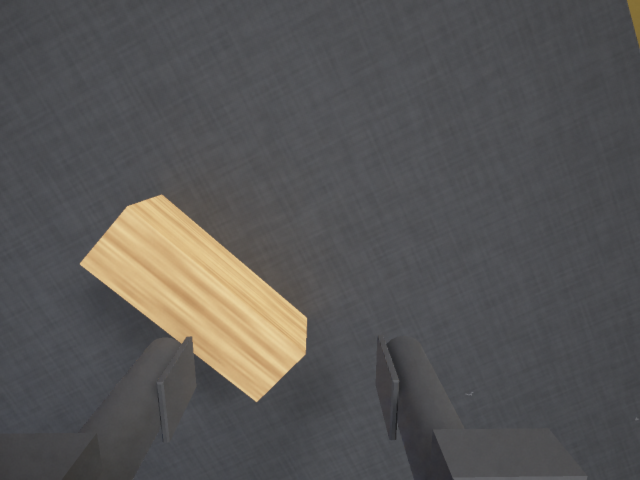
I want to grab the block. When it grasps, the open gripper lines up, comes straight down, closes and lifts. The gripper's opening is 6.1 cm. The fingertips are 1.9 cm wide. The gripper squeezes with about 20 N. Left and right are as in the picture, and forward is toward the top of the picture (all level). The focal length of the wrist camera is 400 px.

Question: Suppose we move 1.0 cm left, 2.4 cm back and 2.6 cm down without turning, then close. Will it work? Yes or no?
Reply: No
